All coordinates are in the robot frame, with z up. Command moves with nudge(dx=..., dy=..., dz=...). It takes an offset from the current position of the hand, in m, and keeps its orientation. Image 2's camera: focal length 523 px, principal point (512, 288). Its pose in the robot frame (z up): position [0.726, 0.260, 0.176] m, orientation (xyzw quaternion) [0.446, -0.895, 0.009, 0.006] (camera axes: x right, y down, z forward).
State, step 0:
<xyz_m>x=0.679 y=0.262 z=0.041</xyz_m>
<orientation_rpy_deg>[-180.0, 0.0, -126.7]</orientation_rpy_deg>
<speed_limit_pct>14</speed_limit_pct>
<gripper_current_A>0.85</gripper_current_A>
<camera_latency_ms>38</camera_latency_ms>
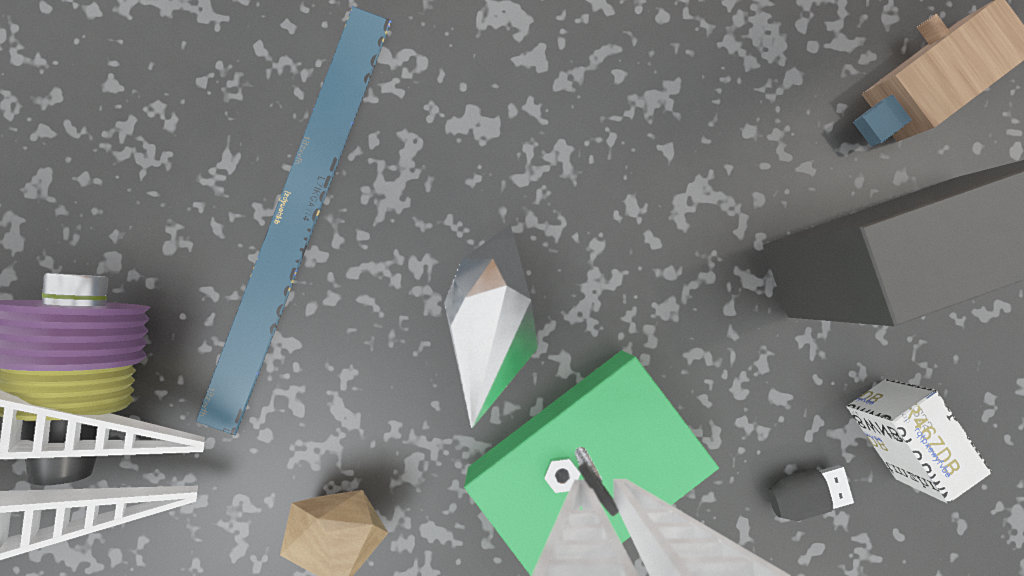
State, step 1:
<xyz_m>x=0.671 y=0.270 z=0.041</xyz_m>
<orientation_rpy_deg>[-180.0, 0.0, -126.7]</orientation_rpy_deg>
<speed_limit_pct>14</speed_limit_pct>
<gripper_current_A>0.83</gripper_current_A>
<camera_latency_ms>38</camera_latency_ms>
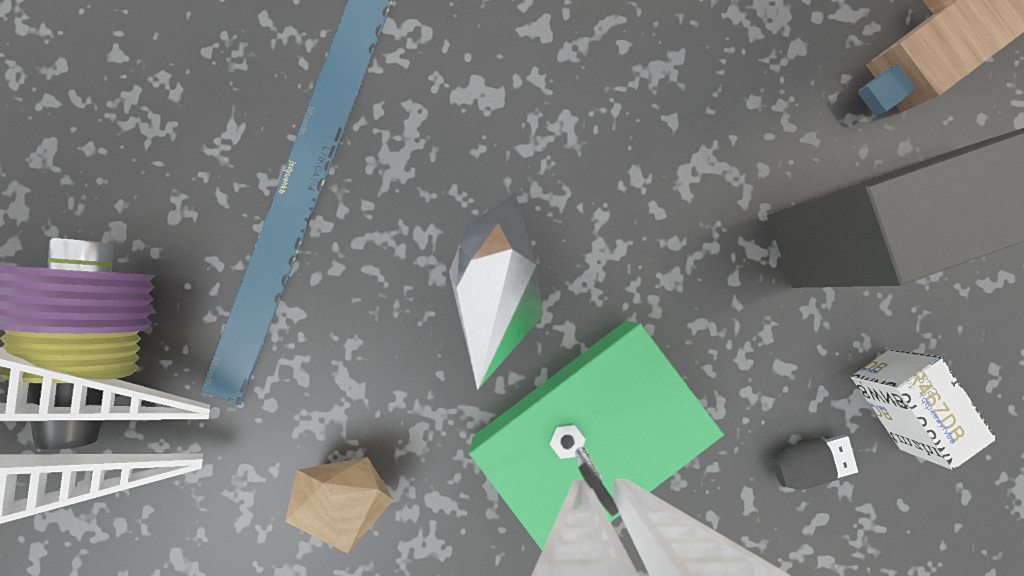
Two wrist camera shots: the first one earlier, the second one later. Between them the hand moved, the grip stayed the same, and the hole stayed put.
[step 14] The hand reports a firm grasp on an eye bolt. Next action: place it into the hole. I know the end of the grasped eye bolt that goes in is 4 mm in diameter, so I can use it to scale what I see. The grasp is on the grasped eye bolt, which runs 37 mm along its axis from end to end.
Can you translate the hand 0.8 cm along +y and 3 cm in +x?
nudge(dx=0.030, dy=0.008, dz=0.000)
